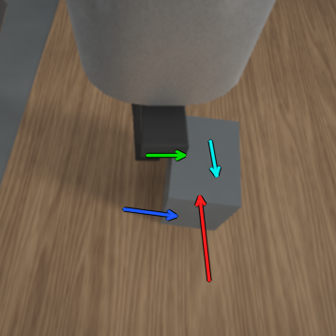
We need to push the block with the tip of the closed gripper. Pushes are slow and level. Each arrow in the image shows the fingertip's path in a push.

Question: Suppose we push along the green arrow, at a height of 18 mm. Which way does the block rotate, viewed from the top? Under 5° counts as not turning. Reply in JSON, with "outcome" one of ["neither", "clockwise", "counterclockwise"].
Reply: {"outcome": "clockwise"}
